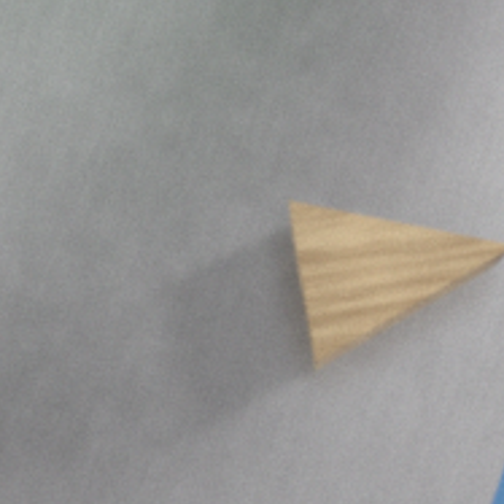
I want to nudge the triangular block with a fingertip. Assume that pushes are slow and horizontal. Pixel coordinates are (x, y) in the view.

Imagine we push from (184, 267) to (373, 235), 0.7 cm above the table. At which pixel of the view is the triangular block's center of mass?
(370, 278)

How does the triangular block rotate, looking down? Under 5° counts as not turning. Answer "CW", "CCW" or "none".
CW
